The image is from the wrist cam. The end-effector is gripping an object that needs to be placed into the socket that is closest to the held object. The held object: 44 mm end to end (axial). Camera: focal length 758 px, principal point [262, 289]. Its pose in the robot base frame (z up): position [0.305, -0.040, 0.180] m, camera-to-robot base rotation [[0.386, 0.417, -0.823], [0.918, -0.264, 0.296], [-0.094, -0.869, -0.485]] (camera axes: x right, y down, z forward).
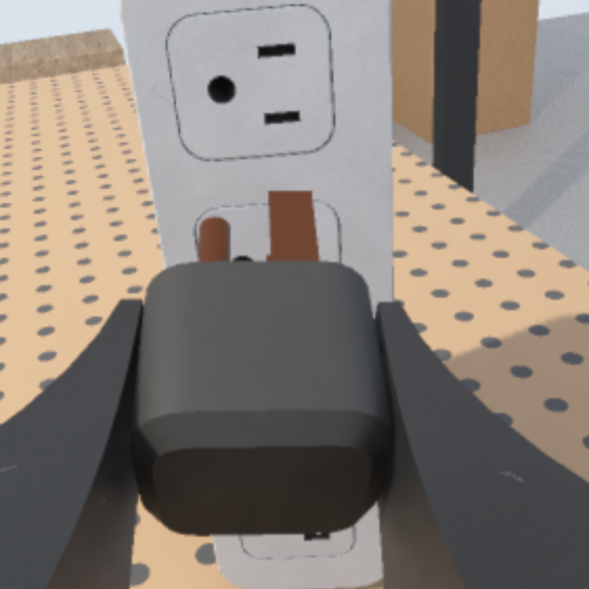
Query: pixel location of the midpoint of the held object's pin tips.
[253, 225]
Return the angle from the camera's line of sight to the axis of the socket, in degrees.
15
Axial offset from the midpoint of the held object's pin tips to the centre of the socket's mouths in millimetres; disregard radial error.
Can't tell exactly from nearly end-on: about 38 to 54 mm. A side view would settle it.
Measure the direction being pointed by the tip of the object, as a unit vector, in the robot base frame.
[-0.88, 0.37, 0.30]
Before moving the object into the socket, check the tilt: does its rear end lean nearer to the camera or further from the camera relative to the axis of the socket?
Further
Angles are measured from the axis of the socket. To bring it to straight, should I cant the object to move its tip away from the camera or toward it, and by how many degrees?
Tip away from the camera, 17°
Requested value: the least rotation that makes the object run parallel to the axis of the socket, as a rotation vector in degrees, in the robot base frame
[-7, -16, -1]
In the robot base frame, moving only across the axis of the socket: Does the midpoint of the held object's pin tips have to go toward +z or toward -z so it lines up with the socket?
+z
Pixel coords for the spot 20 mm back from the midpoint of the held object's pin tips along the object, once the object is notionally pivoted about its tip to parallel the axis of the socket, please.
[248, 291]
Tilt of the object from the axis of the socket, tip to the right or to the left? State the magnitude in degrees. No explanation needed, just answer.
5 degrees left
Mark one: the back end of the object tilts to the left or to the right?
right
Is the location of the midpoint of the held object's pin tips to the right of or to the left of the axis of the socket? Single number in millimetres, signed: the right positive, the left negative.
3
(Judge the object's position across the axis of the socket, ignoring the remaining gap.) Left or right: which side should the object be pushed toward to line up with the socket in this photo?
left
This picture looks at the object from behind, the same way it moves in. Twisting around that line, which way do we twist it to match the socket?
Counterclockwise.
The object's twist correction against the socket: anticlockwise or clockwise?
The twist correction is anticlockwise.
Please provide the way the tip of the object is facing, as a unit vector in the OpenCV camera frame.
[-0.03, -0.73, 0.69]
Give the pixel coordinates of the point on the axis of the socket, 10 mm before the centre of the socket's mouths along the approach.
[250, 101]
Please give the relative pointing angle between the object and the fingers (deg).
5
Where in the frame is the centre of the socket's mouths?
[252, 87]
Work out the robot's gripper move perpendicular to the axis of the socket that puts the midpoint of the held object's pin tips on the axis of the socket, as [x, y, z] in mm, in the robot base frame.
[-0.2, -0.5, 10.7]
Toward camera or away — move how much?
10 mm toward the camera.
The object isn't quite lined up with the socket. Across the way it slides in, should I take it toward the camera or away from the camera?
toward
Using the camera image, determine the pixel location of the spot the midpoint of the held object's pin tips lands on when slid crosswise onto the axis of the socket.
[243, 158]
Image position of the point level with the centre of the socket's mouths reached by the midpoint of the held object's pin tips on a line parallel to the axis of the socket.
[260, 141]
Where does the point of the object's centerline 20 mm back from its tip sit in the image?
[257, 326]
